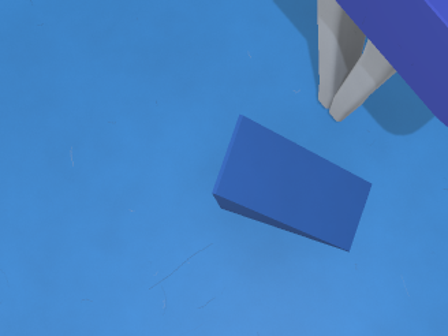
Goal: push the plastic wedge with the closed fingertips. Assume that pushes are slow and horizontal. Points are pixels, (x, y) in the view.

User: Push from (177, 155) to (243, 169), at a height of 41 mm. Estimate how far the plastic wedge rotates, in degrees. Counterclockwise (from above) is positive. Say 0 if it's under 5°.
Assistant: 0
